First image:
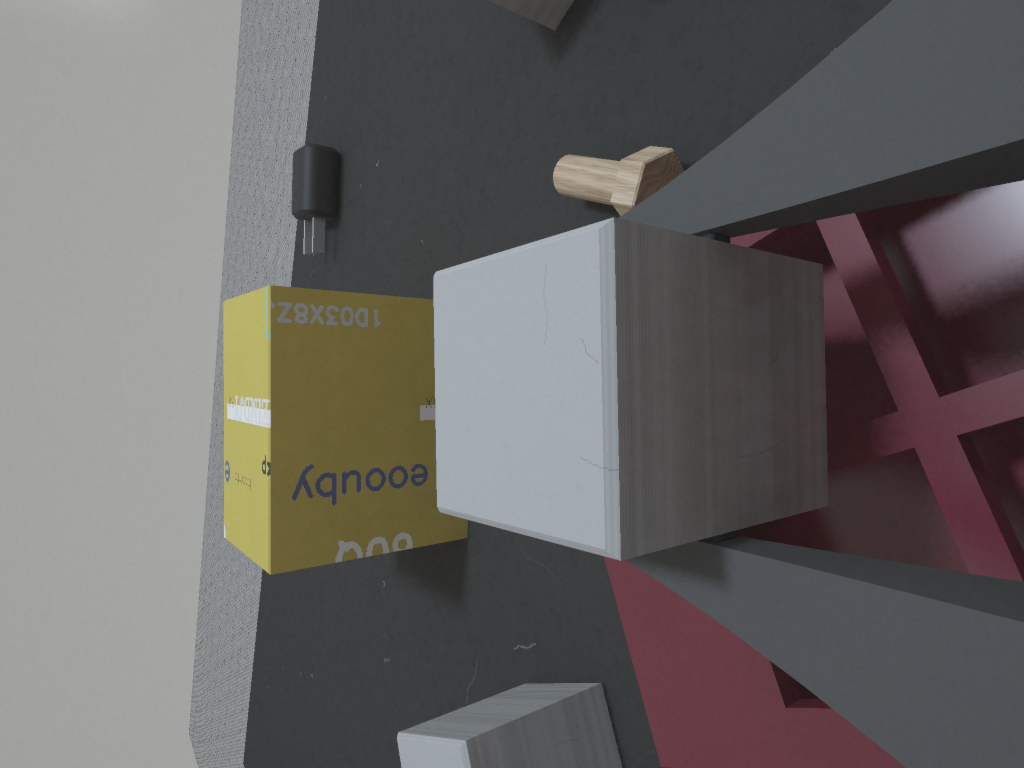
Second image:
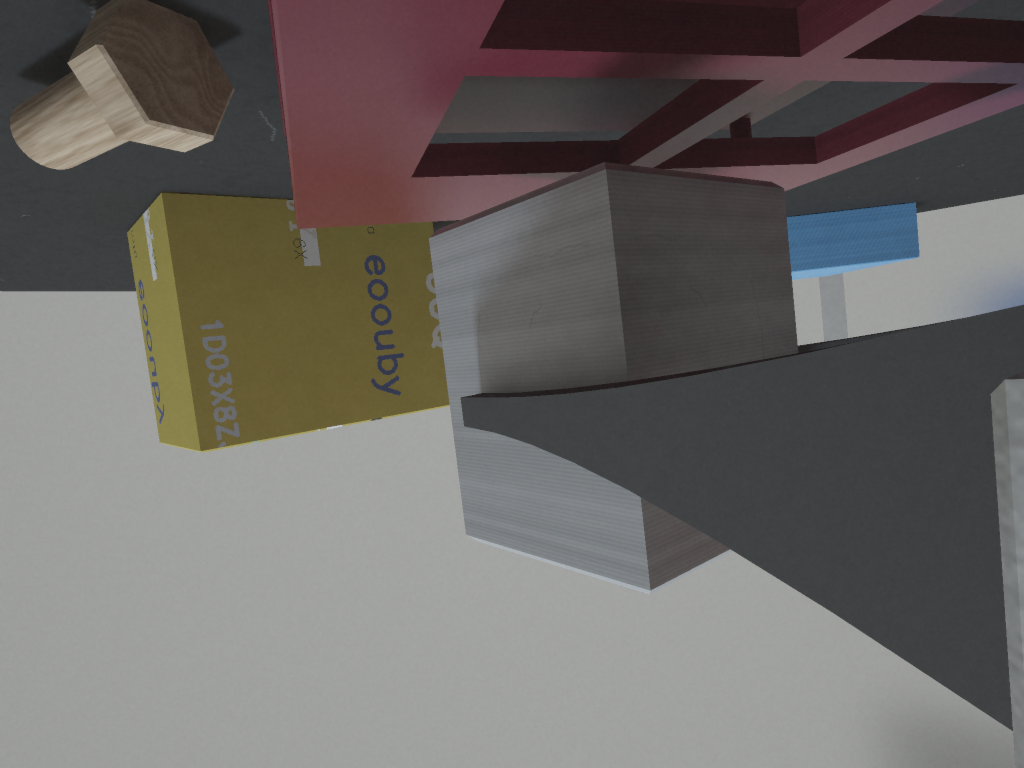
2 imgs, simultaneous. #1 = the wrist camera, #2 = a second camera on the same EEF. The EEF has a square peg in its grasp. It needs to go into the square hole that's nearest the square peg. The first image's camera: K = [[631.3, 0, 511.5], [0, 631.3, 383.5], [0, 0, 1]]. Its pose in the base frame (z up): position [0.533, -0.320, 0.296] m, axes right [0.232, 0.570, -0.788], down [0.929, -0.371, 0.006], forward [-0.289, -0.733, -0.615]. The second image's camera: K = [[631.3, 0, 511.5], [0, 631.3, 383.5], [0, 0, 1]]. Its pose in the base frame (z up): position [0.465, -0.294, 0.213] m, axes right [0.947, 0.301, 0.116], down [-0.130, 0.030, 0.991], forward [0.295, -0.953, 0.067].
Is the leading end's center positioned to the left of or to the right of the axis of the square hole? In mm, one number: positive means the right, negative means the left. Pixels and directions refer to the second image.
4.2
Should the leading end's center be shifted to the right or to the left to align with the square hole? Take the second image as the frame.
Left
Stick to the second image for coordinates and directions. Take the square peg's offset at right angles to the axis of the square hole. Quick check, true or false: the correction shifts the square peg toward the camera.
True
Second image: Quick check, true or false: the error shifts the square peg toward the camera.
False
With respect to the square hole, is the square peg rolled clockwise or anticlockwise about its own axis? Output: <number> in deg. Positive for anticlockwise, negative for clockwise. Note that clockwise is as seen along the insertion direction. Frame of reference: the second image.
-21
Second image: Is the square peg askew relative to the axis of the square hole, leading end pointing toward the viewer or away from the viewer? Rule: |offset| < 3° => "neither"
neither
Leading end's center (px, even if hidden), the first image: (723, 386)
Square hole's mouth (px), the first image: (755, 350)
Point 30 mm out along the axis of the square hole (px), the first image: (653, 345)
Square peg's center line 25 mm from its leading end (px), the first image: (631, 388)
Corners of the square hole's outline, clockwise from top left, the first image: (652, 307), (810, 208), (898, 410), (707, 474)
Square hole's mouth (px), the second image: (563, 135)
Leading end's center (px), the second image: (599, 206)
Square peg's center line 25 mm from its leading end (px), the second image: (616, 369)
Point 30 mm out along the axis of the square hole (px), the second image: (585, 343)
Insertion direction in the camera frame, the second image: [-0.12, -0.99, -0.07]
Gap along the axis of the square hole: 9.6 mm
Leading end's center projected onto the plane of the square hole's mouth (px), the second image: (592, 142)
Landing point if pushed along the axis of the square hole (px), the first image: (752, 386)
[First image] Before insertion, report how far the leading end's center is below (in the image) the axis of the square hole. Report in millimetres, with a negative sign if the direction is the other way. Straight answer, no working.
6.8
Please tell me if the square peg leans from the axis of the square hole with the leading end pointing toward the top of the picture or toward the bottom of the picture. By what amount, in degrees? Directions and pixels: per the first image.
0°
